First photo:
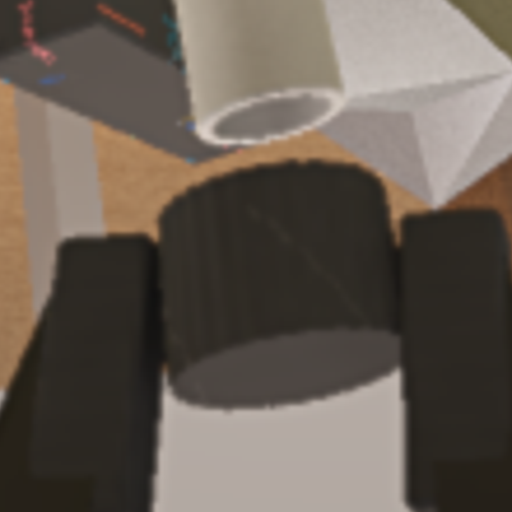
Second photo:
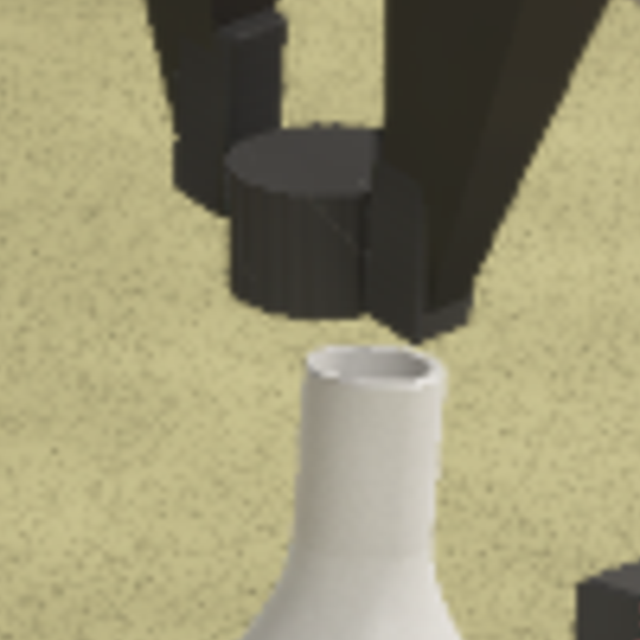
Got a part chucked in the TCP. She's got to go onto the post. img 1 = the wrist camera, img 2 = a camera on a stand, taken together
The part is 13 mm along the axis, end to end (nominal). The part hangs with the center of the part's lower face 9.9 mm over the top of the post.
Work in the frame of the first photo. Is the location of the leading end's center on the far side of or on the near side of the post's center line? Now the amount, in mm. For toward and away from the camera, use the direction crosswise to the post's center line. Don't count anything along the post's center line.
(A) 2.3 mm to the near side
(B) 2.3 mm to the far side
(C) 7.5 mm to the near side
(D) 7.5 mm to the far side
C

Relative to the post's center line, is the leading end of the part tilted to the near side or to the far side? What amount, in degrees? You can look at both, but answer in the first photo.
7° to the far side

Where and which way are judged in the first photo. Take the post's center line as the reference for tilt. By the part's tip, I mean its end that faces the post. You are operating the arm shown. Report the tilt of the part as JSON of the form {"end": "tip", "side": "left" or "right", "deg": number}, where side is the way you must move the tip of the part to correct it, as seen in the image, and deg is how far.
{"end": "tip", "side": "left", "deg": 3}

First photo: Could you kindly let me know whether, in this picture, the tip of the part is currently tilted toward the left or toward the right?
The tip is tilted toward the right.
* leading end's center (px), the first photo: (272, 207)
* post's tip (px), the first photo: (272, 118)
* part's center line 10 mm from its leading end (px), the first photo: (288, 327)
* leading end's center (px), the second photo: (326, 282)
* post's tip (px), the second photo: (374, 364)
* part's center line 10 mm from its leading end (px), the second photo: (325, 190)
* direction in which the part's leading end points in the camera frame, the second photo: [0.03, 0.88, 0.47]
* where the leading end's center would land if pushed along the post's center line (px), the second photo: (319, 376)
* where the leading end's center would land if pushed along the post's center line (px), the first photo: (251, 97)

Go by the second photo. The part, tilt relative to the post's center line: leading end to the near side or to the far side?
far side

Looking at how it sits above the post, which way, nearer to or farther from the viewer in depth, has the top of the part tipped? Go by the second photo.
Toward the viewer
